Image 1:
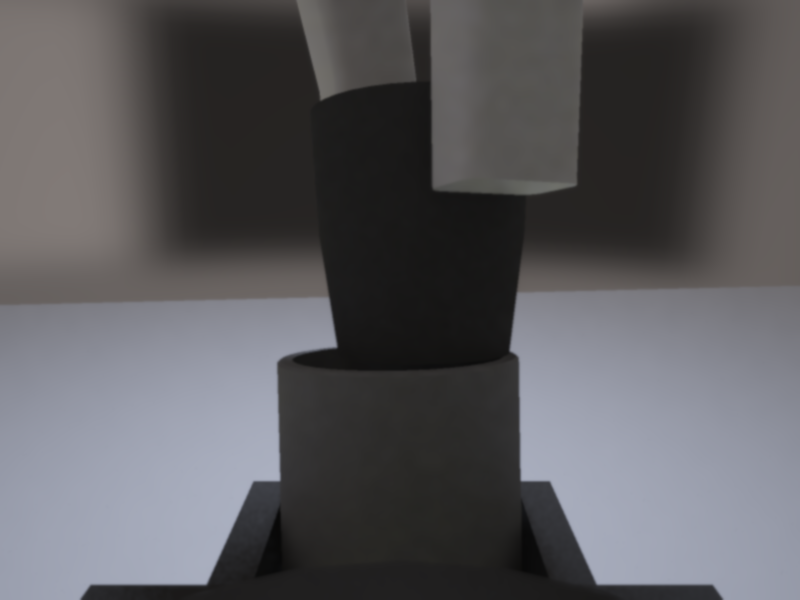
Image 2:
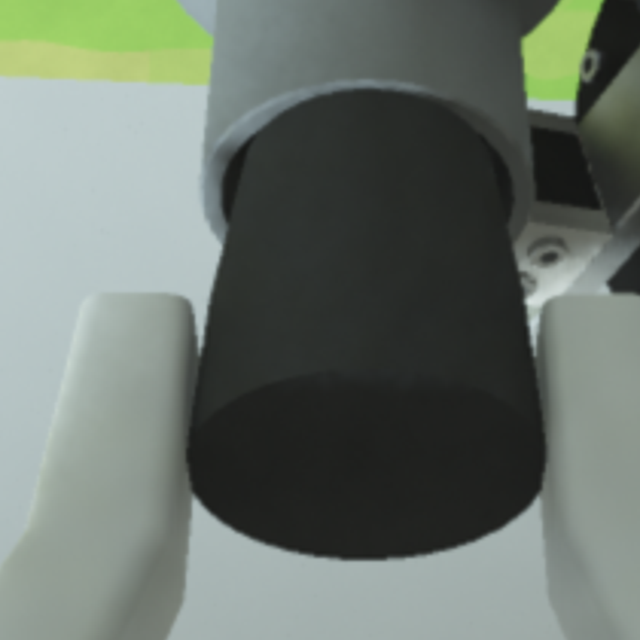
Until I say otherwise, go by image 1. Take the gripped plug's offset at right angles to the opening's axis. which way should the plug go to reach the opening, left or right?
left
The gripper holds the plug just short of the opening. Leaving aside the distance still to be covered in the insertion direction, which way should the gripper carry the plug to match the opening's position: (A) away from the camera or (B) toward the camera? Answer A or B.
B
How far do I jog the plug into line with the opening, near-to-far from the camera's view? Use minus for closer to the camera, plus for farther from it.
-2 mm
